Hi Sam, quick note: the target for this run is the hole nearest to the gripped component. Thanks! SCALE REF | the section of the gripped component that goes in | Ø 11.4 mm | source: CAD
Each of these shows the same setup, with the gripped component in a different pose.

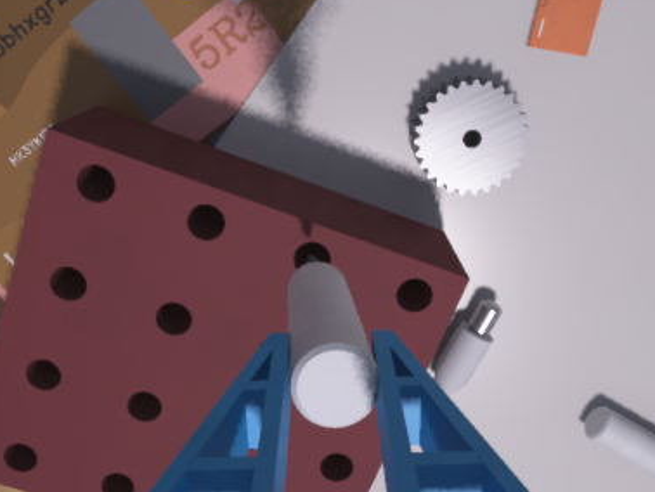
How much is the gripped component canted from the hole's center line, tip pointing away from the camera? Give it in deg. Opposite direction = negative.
8
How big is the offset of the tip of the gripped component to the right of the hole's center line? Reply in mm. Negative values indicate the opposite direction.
-0.4
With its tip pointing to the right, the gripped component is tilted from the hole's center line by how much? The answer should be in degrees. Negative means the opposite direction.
-3
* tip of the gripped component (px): [311, 258]
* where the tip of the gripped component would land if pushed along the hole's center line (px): [311, 247]

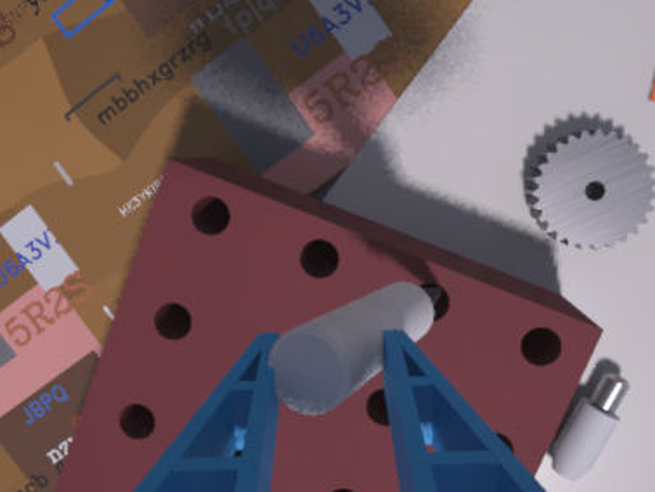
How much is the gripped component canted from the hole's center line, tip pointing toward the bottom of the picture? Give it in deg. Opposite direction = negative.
3
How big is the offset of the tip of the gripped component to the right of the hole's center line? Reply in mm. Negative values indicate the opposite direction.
2.6
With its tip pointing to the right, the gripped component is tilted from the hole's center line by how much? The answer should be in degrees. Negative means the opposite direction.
16
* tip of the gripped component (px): [438, 290]
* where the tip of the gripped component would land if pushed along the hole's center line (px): [438, 290]
